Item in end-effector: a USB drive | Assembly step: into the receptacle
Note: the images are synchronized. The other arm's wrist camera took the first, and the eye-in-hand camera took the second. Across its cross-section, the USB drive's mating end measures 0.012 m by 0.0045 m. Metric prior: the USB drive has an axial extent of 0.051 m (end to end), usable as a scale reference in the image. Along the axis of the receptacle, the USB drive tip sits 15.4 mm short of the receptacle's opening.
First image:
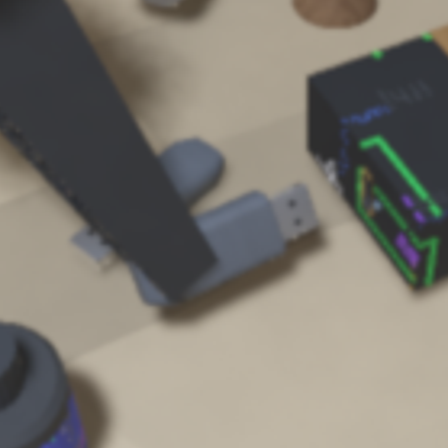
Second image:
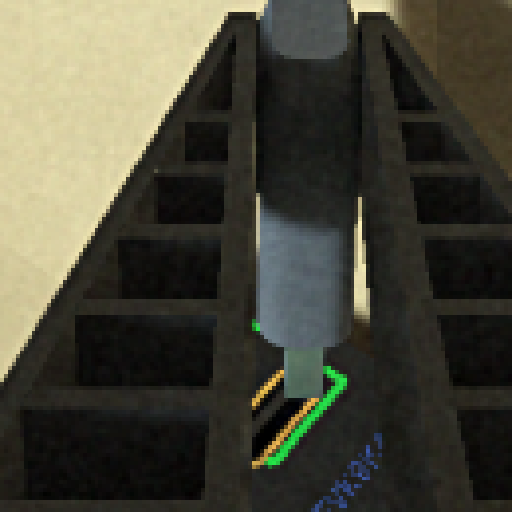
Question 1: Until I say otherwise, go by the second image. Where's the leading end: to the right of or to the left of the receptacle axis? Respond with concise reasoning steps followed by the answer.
Leading end at [303, 355], receptacle at [270, 416]
Gap along the axis ≈ 15.4 mm
Pushed straight in, it lands at [295, 433]
Its miss has a component of 26.8 px right
Scale that way ≈ 8.2 px/mm
Offset = 26.8 / 8.2 = 3.3 mm
Answer: right

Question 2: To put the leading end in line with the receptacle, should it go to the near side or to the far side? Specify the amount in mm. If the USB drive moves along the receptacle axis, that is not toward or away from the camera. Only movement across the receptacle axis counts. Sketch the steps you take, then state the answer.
The second image: leading end at [303, 355], receptacle at [270, 416]
The first image: leading end at [309, 203], receptacle at [367, 192]
Let g be the gap along the axis, d the offset away from the second image's camera, and s the offset to the right in the second image
s ≈ 3.3 mm
In the second image it looks 7.1 mm out along the axis: 0.57 g + 0.82 d - 0.01 s = 7.1
In the first image it looks 15.1 mm out along the axis: 0.93 g + 0.14 d + 0.34 s = 15.1
Solving: g = 15.3 mm, d = -2.0 mm
Answer: 2.0 mm to the far side

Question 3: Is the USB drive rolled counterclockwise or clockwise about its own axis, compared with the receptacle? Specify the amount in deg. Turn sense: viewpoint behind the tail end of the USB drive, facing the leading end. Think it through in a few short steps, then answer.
Across its leading end, its midline runs from [284, 355] to [323, 355]
Matched to the receptacle, that would run from [287, 346] to [319, 365]
So it's rolled about 36° counterclockwise
Answer: 36 degrees counterclockwise
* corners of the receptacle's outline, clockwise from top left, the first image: [363, 170], [373, 182], [370, 213], [361, 201]
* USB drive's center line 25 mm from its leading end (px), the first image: [227, 241]
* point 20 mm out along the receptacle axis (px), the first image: [301, 218]
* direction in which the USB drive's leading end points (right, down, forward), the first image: [0.83, -0.39, 0.39]
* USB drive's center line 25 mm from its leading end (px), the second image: [306, 204]
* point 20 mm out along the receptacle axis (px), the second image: [279, 314]
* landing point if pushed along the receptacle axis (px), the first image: [360, 182]

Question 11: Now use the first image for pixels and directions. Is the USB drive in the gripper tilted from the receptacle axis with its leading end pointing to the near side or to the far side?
far side

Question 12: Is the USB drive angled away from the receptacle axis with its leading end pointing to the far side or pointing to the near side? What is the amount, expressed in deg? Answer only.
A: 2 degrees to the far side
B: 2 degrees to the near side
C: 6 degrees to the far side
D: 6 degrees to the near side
A
